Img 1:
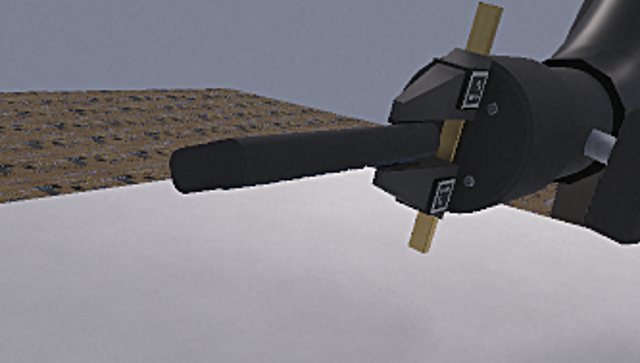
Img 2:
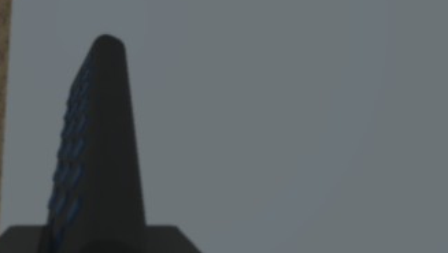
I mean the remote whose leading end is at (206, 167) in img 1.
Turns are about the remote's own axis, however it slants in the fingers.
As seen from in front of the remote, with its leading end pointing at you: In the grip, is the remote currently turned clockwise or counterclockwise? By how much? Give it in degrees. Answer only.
26 degrees counterclockwise
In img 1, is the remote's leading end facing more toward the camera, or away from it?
Toward
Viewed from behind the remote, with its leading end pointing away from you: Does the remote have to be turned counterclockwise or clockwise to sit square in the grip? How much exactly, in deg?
26 degrees counterclockwise
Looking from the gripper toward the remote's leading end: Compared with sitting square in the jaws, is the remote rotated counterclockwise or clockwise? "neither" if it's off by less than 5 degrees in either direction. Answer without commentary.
Clockwise
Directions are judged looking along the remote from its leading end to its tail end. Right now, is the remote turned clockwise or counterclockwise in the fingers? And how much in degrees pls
26 degrees counterclockwise
